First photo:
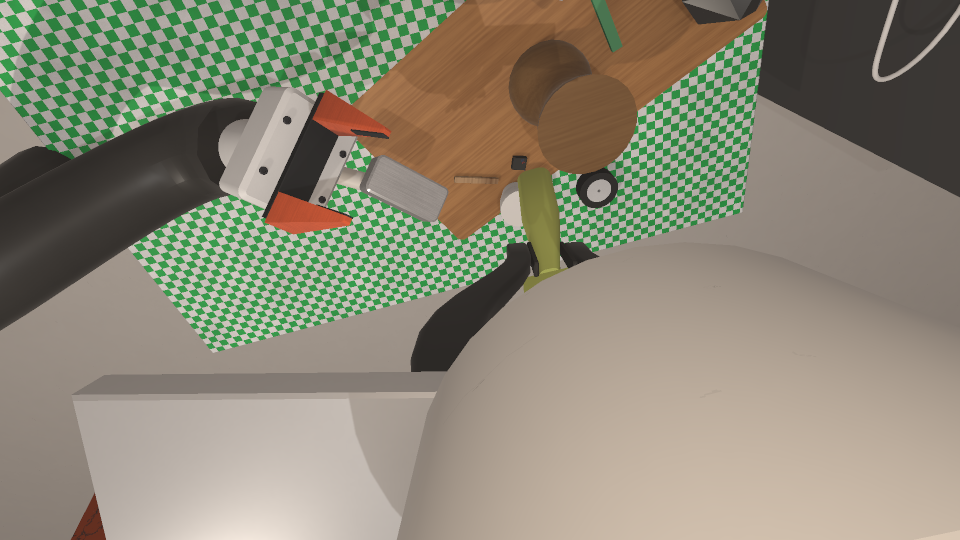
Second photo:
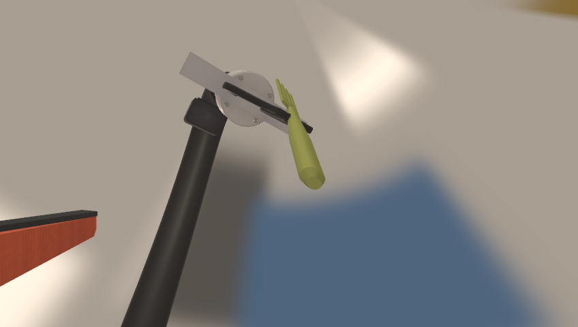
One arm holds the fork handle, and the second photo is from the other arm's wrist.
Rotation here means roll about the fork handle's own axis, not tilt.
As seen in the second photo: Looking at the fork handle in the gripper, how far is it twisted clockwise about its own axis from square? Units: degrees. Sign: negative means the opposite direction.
16

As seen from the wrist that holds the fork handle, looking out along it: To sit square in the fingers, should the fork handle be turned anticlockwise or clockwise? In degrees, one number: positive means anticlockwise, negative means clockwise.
-16

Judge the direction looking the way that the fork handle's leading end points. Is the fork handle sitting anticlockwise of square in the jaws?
yes
